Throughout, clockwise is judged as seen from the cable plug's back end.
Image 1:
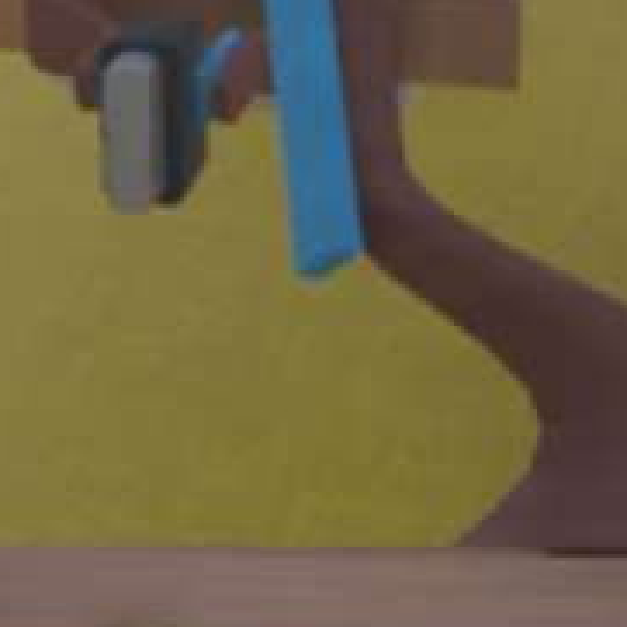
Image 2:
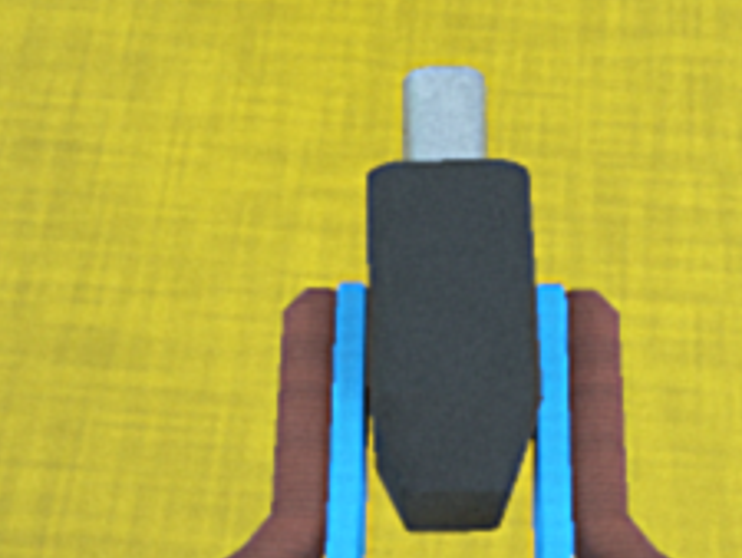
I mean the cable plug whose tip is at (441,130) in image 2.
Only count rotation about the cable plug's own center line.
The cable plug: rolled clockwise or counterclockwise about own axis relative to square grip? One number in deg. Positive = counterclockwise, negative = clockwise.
-1.5

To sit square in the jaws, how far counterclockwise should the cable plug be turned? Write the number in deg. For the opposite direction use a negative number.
1.5
